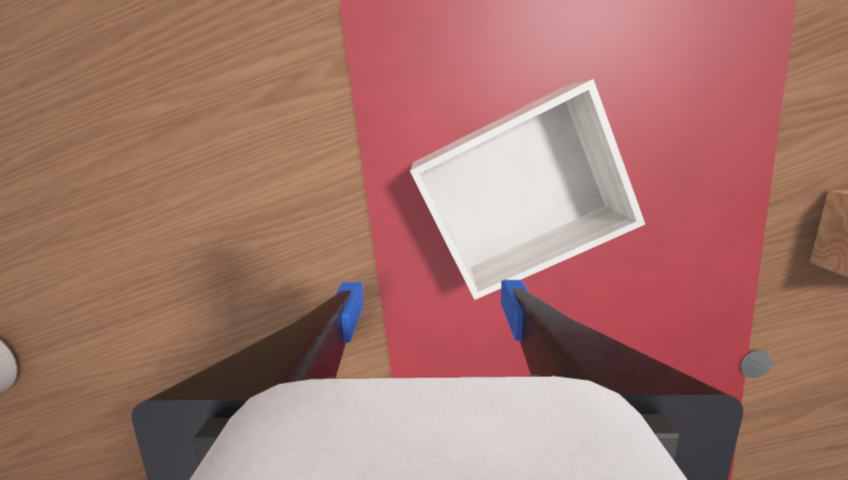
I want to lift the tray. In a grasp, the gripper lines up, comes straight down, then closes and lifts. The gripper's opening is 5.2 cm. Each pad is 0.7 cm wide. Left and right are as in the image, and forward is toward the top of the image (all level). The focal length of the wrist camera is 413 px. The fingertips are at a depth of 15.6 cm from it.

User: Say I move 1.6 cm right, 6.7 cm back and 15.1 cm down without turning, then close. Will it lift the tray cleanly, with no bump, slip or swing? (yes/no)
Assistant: no

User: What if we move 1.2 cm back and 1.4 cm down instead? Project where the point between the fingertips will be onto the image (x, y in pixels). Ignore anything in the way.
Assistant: [431, 304]

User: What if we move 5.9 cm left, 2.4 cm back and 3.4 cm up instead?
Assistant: [247, 404]

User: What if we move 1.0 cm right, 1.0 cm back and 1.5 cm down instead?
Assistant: [455, 301]
